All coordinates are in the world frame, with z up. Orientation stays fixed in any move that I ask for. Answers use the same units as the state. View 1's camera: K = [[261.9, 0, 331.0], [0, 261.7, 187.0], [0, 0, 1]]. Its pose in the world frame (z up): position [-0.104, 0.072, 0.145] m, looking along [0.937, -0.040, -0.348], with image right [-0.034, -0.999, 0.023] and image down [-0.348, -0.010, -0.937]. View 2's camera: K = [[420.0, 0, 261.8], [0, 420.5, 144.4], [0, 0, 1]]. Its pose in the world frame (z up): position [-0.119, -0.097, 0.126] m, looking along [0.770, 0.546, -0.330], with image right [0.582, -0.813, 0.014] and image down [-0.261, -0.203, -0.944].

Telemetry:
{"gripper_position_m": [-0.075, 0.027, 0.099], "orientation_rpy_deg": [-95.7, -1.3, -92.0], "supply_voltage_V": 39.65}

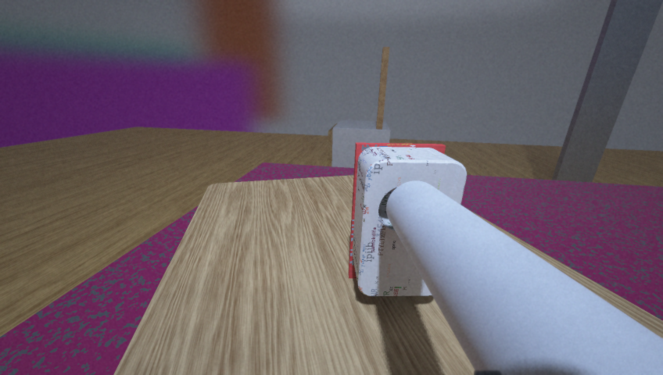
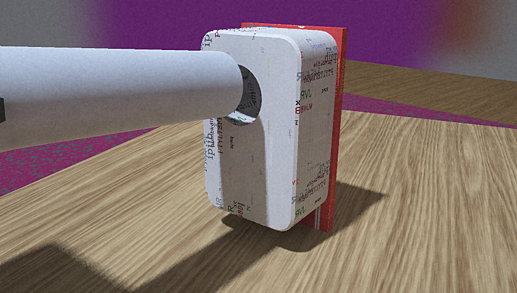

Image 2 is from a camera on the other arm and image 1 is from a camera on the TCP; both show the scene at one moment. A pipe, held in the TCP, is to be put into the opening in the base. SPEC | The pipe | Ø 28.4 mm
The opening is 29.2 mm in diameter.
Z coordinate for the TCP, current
0.099 m
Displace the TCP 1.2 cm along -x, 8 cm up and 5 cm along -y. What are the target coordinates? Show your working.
Now at [-0.075, 0.027, 0.099]
Move by [-0.012, -0.050, 0.080]
x: -0.075 - 0.012 = -0.087
y: 0.027 - 0.050 = -0.023
z: 0.099 + 0.080 = 0.179
Answer: [-0.087, -0.023, 0.179]
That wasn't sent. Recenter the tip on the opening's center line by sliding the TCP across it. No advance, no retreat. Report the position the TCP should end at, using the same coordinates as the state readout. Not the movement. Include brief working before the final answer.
Now at [-0.075, 0.027, 0.099]
Move by [0.000, 0.000, -0.007]
x: -0.075 + 0.000 = -0.075
y: 0.027 + 0.000 = 0.027
z: 0.099 - 0.007 = 0.092
Answer: [-0.075, 0.027, 0.092]
